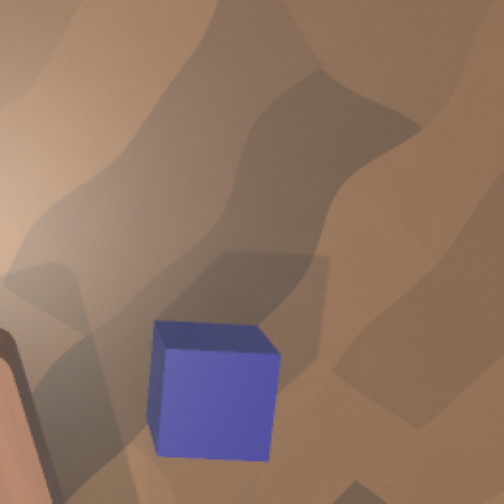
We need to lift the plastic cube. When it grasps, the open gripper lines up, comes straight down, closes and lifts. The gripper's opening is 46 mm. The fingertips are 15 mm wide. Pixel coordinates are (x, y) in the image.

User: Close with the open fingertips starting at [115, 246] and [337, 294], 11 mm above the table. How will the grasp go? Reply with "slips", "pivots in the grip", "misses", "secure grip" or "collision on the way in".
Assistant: misses
